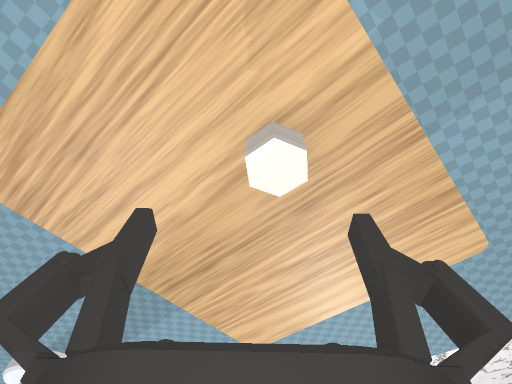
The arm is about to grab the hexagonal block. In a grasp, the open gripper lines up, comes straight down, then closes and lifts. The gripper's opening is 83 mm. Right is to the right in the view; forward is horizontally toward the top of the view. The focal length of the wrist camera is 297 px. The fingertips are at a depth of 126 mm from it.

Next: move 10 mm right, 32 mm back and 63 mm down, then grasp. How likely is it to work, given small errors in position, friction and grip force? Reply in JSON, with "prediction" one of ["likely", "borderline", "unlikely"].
{"prediction": "unlikely"}
